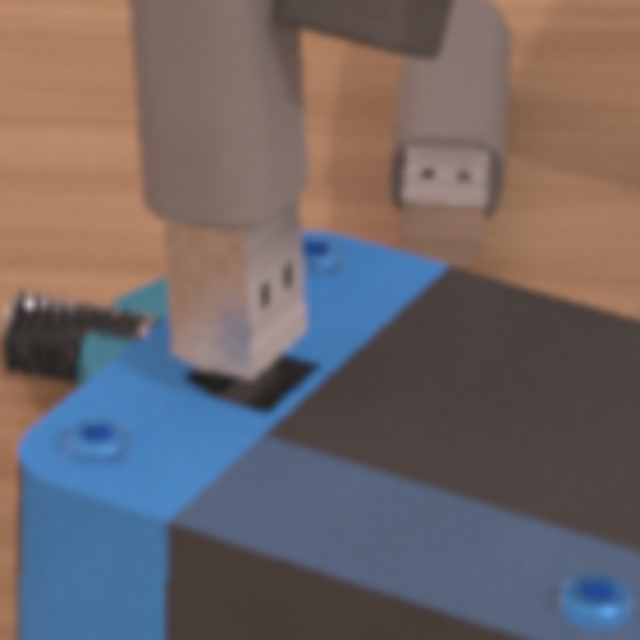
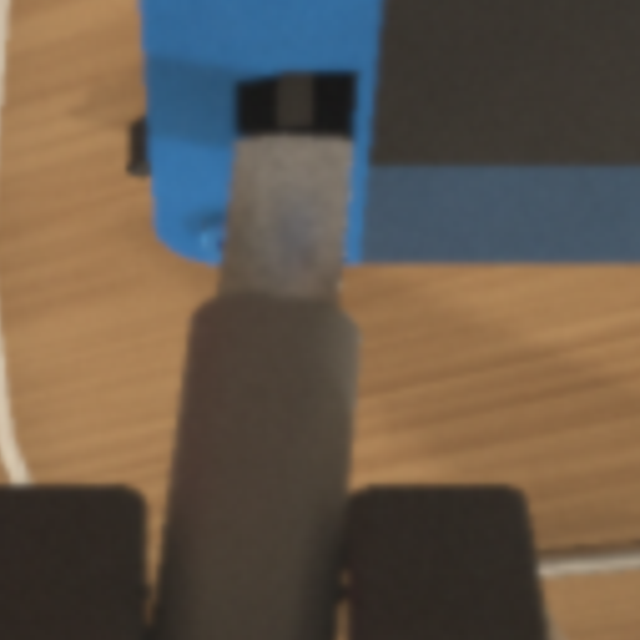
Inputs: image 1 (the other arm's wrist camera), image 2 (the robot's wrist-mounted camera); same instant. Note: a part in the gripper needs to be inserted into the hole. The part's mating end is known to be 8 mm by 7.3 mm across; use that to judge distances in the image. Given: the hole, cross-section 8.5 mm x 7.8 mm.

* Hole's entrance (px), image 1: (248, 375)
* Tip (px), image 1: (235, 348)
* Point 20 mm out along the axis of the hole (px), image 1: (258, 128)
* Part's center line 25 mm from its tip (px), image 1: (216, 26)
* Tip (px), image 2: (293, 166)
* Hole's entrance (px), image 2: (295, 108)
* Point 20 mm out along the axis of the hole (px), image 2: (300, 399)
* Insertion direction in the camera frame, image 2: [0.00, -0.80, 0.60]
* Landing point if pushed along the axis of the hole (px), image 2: (292, 125)
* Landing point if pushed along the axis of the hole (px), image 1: (234, 386)
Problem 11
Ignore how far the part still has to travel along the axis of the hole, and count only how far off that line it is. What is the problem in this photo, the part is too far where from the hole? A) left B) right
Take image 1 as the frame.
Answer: A
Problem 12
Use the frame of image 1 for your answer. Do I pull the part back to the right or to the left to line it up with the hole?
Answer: right
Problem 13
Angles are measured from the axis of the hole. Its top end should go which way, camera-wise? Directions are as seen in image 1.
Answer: Toward the camera.
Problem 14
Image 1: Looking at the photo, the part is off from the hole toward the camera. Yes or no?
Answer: Yes
